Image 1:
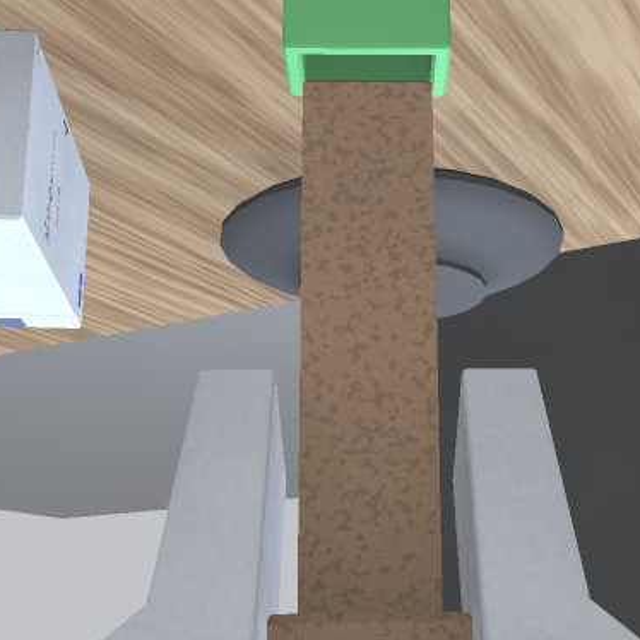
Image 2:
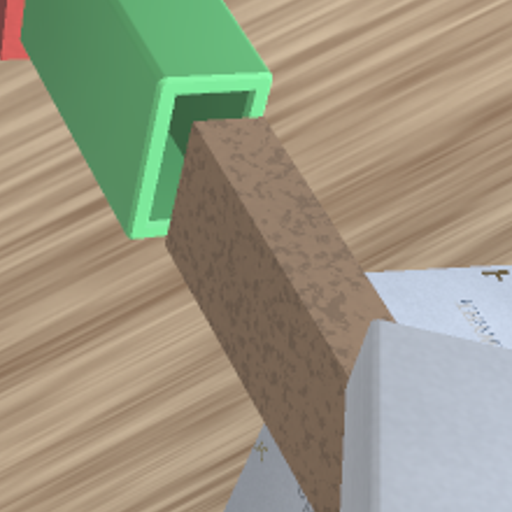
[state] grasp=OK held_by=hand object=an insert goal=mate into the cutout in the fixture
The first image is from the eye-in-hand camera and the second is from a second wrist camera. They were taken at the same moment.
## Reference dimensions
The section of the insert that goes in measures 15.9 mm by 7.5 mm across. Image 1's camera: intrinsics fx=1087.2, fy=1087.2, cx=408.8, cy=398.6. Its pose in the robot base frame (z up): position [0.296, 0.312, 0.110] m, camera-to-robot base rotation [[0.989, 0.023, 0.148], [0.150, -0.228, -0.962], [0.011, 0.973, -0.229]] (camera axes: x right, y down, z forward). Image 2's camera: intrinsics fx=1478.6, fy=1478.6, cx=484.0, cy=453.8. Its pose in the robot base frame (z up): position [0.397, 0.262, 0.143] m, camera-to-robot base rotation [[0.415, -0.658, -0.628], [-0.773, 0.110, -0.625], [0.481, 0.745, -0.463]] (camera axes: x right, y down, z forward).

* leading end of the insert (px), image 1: [367, 92]
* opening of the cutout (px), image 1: [367, 73]
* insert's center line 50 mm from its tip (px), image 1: [369, 484]
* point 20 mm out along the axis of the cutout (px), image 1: [367, 220]
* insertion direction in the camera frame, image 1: [-0.01, -0.97, 0.23]
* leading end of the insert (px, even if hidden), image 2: [210, 177]
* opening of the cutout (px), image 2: [199, 160]
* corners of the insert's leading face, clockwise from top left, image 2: [195, 122], [252, 118], [223, 228], [169, 234]
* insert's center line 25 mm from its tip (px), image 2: [316, 354]
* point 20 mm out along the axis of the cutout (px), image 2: [281, 297]
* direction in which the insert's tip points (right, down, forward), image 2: [-0.48, -0.74, 0.46]
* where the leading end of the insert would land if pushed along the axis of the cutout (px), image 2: [199, 160]
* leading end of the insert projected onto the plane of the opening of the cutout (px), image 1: [367, 73]
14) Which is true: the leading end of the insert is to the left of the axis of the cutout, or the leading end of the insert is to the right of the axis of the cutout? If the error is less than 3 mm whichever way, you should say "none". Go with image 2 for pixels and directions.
none
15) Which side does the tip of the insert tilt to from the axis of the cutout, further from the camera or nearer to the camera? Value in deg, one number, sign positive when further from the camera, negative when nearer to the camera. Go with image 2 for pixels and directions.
0
